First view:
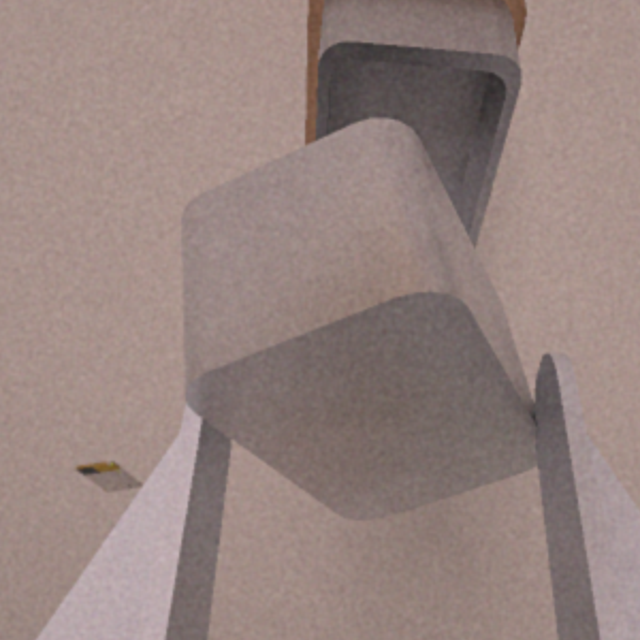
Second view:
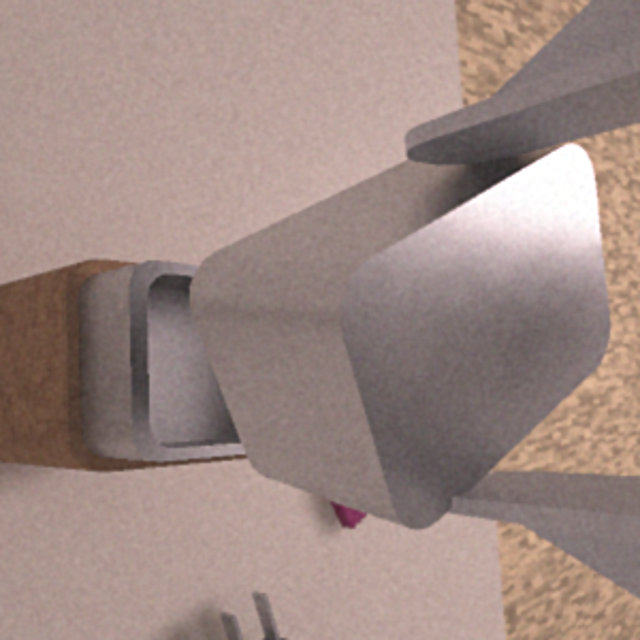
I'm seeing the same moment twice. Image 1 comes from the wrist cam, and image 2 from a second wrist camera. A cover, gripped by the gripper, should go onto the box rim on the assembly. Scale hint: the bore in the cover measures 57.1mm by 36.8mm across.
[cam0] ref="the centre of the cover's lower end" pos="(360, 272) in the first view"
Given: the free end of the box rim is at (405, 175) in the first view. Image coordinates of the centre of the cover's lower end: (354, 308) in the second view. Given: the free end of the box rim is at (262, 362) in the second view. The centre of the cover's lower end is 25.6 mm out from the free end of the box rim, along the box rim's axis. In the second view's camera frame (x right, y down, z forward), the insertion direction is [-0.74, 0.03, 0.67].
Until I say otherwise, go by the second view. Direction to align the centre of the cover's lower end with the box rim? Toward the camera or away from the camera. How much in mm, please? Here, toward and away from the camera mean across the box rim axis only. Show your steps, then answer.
The second view: leading end at (354, 308), box rim at (262, 362)
The first view: leading end at (360, 272), box rim at (405, 175)
Let g be the gap along the axis, d the offset away from the second view's camera, and s the offset downward in the second view
s ≈ -8.1 mm
In the second view it looks 16.2 mm out along the axis: 0.61 g + 0.79 d + 0.03 s = 16.2
In the first view it looks 16.1 mm out along the axis: 0.66 g - 0.75 d + 0.02 s = 16.1
Solving: g = 25.7 mm, d = 1.0 mm
So: toward, 1.0 mm
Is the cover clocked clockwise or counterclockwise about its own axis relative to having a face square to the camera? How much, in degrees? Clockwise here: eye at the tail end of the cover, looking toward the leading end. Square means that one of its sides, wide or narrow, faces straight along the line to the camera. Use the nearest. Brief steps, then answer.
Across its leading end, its midline runs from (322, 199) to (381, 404)
Square to the camera, that would run from (365, 194) to (342, 419)
So it's rolled about 29° counterclockwise
So: counterclockwise, 29°
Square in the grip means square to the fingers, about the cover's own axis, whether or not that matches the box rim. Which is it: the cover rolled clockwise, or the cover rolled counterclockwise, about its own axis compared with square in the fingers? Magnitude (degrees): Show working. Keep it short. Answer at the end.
Across its leading end, its midline runs from (322, 199) to (381, 404)
Square in the fingers, that would run from (356, 193) to (351, 418)
So it's rolled about 23° counterclockwise
So: counterclockwise, 23°
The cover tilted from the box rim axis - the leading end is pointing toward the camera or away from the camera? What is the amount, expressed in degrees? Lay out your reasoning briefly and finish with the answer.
If it were straight, the cover would be seen about 45° from end-on
It's seen about 44° from end-on
Its tail end leans 45 - 44 = 1° toward the camera, so its leading end points away from the camera
So: away, 1°
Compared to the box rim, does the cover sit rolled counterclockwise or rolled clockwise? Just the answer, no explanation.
counterclockwise
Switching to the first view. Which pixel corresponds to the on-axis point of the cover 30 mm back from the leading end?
(389, 422)
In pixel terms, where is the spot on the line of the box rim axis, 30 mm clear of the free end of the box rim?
(407, 294)
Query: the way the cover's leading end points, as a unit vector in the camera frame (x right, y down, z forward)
[-0.17, -0.80, 0.57]
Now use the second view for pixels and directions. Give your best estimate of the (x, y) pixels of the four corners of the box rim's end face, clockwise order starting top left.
(128, 256), (361, 285), (364, 442), (132, 464)
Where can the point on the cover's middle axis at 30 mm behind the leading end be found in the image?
(495, 324)
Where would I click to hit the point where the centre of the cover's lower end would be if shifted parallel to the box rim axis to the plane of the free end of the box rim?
(262, 320)
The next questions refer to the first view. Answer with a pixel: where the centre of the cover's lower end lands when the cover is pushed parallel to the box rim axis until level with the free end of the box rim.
(362, 171)
